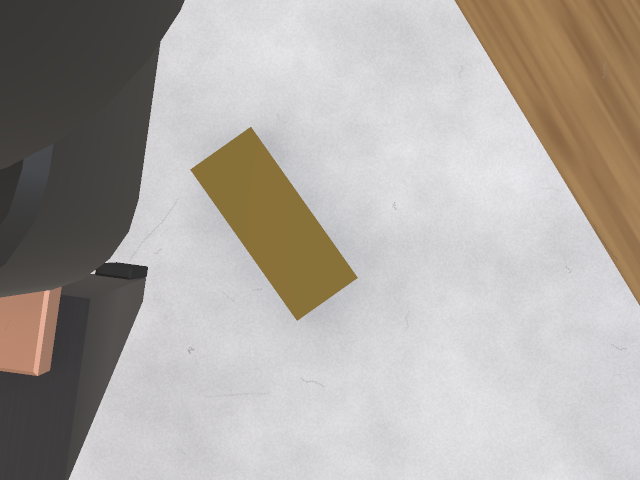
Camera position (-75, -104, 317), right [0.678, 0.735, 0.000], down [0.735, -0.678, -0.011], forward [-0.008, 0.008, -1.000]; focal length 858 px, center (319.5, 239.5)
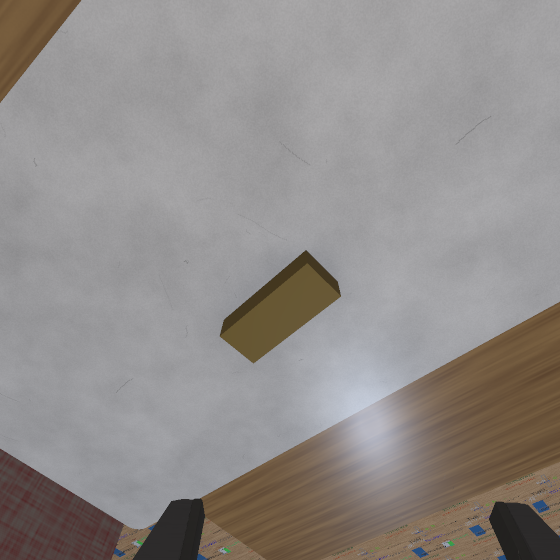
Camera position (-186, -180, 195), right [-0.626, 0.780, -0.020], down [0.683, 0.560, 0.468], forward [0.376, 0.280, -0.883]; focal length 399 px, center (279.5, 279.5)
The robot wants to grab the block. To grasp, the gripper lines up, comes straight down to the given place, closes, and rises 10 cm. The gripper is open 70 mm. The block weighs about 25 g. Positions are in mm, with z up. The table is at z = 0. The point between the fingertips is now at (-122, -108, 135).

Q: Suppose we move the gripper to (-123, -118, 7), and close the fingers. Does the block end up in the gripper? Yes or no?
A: No

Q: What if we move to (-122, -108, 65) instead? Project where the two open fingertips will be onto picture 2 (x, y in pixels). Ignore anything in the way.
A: (236, 338) and (412, 338)

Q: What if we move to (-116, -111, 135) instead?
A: (183, 513) and (466, 516)

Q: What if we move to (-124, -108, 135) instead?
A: (208, 502) and (497, 505)

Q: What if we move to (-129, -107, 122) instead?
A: (230, 449) and (493, 451)

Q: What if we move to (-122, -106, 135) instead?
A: (211, 509) and (496, 512)
